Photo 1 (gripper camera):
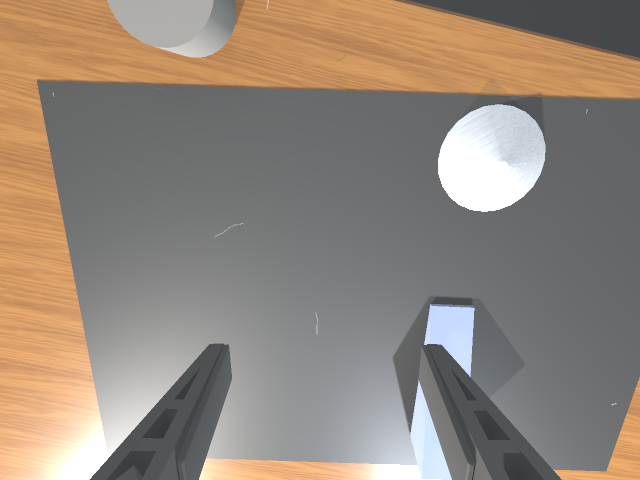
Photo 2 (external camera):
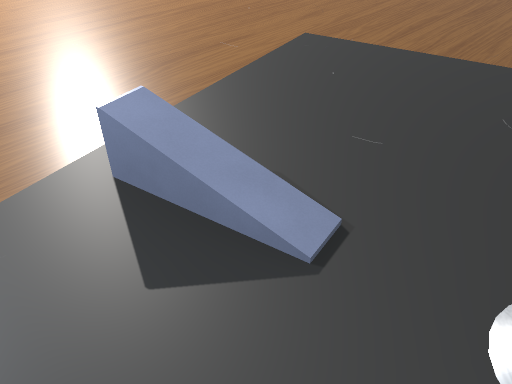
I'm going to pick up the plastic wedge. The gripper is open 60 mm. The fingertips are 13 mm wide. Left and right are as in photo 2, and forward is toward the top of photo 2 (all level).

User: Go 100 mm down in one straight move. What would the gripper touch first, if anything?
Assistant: Nothing
